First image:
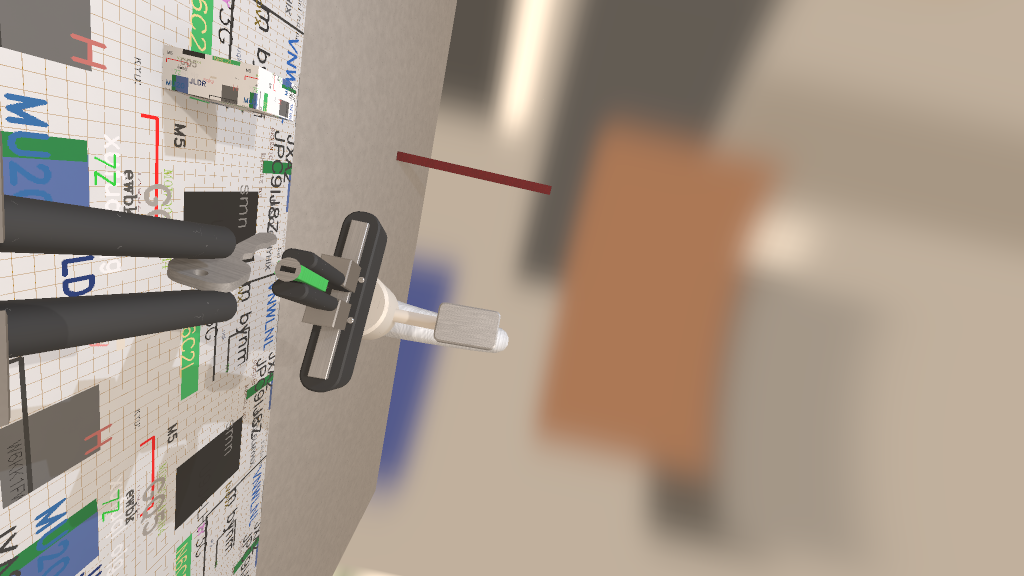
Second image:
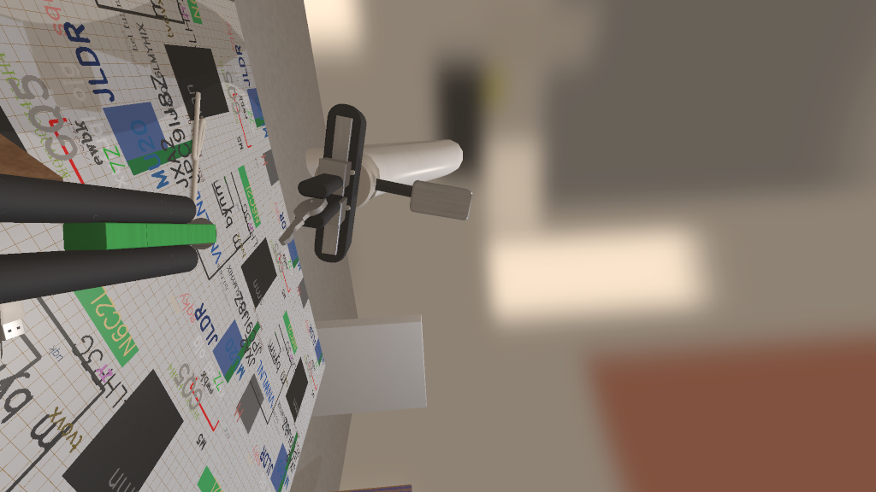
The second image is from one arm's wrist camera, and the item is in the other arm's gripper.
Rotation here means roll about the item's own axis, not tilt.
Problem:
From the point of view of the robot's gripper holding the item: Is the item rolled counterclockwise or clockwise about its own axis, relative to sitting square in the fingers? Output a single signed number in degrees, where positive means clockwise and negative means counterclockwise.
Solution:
22
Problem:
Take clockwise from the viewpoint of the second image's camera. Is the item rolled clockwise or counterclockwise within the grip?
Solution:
counterclockwise
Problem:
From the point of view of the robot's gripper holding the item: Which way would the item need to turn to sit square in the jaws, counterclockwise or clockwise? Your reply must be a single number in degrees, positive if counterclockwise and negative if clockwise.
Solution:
22
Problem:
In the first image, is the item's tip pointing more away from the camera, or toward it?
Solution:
away
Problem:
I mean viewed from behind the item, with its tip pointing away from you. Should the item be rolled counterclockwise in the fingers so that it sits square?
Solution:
yes
